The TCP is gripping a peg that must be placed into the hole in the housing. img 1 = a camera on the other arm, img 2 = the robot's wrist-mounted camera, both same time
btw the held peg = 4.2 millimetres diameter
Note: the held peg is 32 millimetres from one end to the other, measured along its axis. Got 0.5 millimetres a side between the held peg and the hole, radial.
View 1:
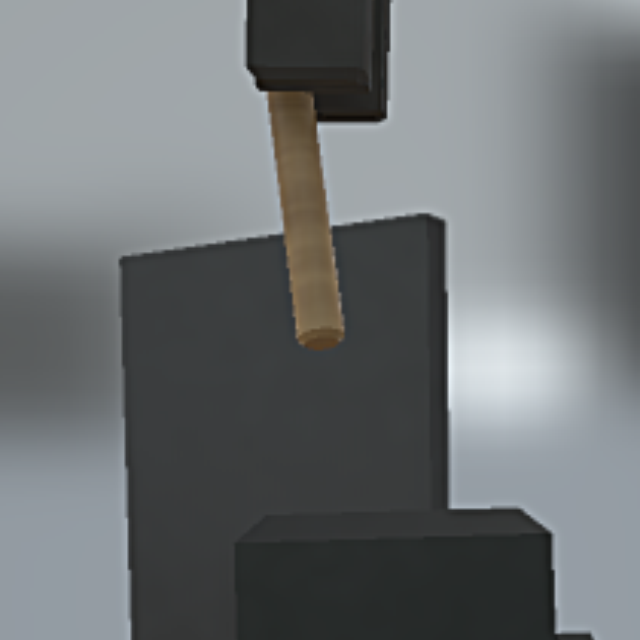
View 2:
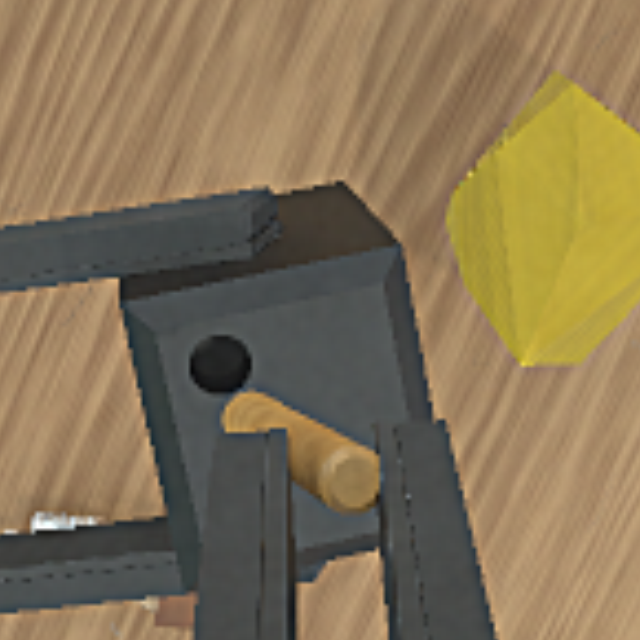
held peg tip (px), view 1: (322, 343)
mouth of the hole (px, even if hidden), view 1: (317, 518)
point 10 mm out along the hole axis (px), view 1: (313, 405)
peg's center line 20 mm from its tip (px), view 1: (295, 138)
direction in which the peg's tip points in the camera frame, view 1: [0.14, 0.97, -0.17]
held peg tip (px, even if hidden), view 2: (249, 418)
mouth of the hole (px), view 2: (220, 365)
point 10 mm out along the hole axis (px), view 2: (227, 393)
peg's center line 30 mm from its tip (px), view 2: (345, 476)
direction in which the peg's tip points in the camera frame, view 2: [-0.29, -0.09, 0.95]
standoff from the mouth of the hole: 16 mm
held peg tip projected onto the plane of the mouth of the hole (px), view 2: (236, 372)
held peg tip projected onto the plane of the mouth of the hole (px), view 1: (327, 519)
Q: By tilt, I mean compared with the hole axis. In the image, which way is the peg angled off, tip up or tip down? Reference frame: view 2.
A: Tip down
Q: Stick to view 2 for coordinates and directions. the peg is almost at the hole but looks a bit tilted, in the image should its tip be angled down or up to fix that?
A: its tip should be angled up.
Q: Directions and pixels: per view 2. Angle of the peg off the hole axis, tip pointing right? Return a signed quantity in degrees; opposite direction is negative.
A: -7
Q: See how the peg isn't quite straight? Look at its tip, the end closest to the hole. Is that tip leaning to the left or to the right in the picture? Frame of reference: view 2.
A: Left
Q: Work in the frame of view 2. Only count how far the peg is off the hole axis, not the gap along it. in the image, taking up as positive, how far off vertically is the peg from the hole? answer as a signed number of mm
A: -1 mm
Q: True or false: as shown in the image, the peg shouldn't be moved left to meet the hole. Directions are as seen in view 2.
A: False
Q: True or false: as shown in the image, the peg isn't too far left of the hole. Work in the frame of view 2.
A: True
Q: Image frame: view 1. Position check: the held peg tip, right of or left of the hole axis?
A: right
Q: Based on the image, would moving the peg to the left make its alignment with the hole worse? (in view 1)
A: No
